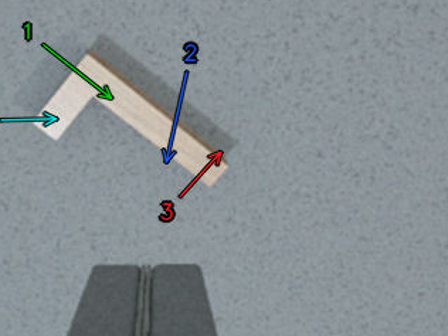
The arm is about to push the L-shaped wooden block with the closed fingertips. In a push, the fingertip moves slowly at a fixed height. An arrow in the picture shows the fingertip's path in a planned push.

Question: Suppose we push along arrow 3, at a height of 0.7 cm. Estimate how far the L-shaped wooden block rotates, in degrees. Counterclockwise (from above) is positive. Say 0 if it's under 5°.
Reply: 21
